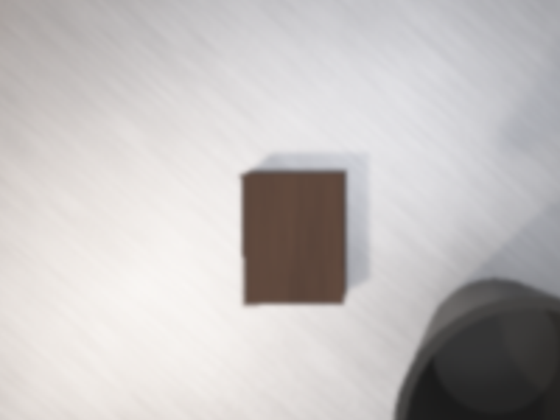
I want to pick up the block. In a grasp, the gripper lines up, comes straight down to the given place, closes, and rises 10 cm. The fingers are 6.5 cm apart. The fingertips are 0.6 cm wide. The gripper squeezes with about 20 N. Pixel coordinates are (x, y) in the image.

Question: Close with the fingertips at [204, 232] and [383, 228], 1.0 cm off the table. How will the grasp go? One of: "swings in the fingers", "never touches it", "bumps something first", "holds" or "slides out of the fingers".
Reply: holds
